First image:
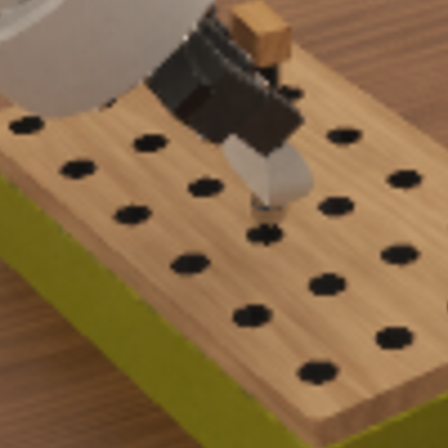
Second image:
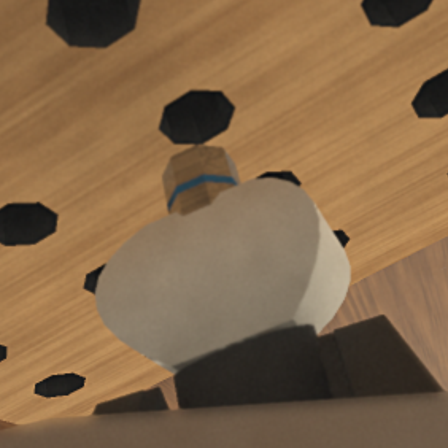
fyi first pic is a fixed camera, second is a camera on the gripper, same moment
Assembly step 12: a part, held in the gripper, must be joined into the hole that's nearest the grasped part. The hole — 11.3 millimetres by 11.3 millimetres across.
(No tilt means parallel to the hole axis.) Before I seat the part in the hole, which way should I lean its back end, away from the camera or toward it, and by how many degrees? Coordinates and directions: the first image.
Away from the camera, by 3 degrees.

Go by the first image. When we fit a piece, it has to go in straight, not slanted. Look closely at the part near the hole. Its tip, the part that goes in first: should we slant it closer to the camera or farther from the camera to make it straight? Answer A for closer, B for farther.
A

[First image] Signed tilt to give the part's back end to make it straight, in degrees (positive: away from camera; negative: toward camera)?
+3°

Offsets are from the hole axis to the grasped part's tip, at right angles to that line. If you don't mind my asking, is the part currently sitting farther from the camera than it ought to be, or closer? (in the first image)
closer

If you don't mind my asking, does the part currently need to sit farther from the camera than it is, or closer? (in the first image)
farther

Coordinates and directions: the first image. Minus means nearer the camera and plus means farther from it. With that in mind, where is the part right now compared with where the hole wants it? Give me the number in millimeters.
-2 mm

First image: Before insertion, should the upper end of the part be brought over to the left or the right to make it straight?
left

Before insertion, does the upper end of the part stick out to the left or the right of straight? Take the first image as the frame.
right

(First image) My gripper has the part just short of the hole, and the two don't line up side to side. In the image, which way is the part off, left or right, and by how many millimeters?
Right, 2 mm

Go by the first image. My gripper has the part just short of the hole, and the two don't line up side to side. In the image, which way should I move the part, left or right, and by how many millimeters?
Left, 2 mm
